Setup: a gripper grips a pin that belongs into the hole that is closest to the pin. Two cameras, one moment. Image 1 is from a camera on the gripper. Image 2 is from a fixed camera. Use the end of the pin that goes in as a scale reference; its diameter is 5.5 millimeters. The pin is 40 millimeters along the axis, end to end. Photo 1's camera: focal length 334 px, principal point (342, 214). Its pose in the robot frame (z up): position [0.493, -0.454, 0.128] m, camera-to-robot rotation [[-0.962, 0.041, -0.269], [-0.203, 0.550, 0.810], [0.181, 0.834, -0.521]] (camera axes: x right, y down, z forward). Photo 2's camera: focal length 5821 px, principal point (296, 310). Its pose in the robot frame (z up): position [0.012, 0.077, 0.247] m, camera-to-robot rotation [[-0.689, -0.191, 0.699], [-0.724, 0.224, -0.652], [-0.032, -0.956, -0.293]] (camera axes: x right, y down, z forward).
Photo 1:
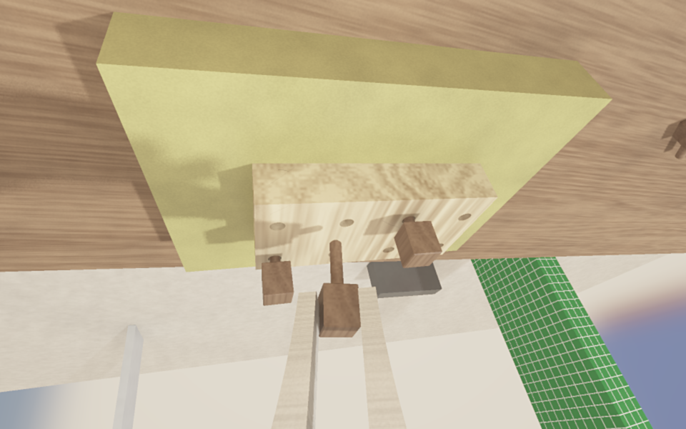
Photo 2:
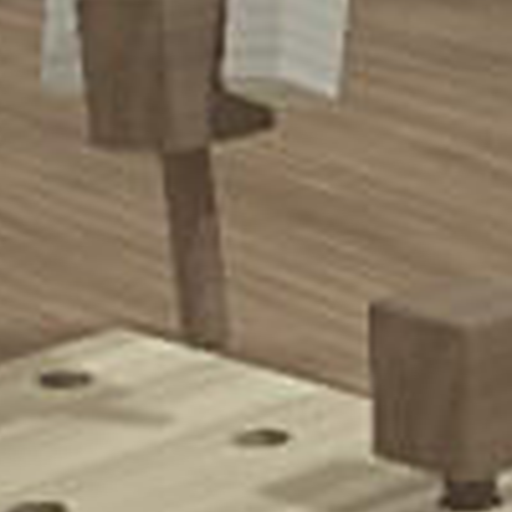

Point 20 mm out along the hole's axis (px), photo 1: (355, 262)
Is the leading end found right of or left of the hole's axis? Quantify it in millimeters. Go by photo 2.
Left, 5 mm
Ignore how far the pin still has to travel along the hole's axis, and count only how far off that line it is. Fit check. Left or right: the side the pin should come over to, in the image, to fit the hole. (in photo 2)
Right
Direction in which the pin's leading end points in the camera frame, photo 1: [-0.05, -0.82, 0.57]
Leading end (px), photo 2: (207, 347)
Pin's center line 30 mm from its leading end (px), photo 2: (176, 72)
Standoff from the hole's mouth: 9 mm
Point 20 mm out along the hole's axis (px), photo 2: (253, 260)
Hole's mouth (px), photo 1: (346, 223)
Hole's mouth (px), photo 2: (260, 438)
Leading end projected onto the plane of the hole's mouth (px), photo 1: (332, 224)
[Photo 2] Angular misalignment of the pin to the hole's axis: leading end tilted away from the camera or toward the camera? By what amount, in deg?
Toward, 7°
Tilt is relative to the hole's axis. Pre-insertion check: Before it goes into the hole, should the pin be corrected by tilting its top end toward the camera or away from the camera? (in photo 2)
Its top end should be tilted 7° toward the camera.
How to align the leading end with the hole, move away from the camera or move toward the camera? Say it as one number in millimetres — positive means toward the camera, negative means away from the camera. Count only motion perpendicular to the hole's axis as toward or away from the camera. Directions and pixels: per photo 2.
5
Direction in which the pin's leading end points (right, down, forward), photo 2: [0.11, 0.98, 0.18]
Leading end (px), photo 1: (335, 241)
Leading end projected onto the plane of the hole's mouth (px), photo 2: (210, 427)
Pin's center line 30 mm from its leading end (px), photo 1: (338, 307)
